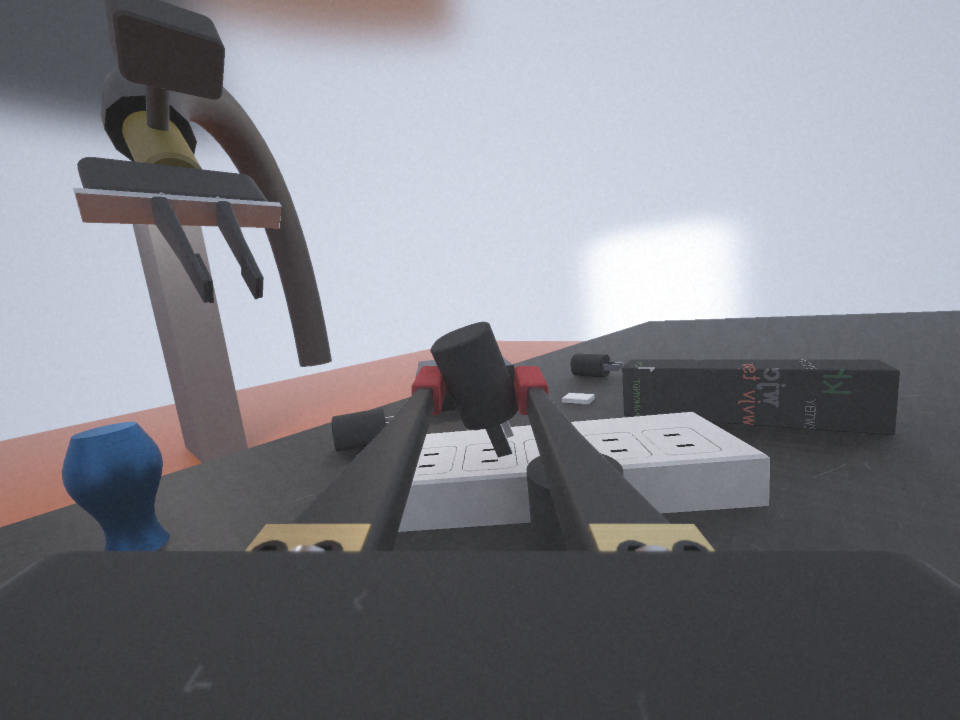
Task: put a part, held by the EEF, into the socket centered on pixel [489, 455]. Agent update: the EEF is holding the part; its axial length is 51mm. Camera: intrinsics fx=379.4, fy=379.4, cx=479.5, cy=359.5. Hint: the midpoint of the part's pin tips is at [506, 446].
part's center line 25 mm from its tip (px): [484, 395]
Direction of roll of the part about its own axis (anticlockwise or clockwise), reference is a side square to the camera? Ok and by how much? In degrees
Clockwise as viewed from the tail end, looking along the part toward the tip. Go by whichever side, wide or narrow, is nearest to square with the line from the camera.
clockwise, 15.7°
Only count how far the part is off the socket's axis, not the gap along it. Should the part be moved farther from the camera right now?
Yes
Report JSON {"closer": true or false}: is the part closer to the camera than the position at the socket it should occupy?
{"closer": true}
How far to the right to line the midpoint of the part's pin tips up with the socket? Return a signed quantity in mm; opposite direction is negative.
-8
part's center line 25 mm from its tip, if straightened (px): [500, 387]
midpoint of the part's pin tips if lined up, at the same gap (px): [487, 433]
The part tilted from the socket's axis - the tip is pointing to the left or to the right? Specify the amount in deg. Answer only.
right, 15.5°
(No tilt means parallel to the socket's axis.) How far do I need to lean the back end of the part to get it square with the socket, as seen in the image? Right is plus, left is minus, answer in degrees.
15.5°
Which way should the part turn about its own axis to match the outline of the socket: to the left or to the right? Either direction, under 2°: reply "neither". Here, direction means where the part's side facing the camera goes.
right
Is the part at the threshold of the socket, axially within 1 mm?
no
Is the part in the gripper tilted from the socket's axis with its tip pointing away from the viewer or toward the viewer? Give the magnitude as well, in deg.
away, 9.9°
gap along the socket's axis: 11 mm
